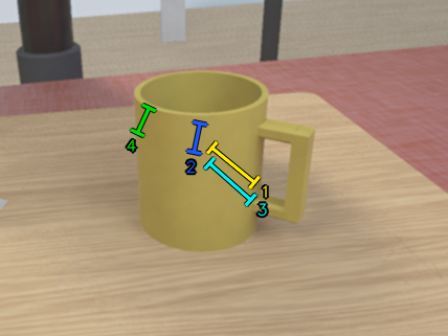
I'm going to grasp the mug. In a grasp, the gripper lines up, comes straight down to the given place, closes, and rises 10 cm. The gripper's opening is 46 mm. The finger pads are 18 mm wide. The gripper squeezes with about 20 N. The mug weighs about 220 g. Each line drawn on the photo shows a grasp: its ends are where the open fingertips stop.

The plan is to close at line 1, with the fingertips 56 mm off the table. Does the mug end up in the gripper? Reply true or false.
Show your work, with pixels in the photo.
Open fingertips: (212, 147) and (254, 182)
Way in: clear.
The fingers overlap it by 33 mm from their tips.
Width at the pads: 4 mm
Once gripped, the pads press on it about 10° from head-on.
Weight: about 220 g
Center of mass: (207, 168), 32 mm horizontally from the middle of where it's gripped
The pads can hold that.
Answer: true
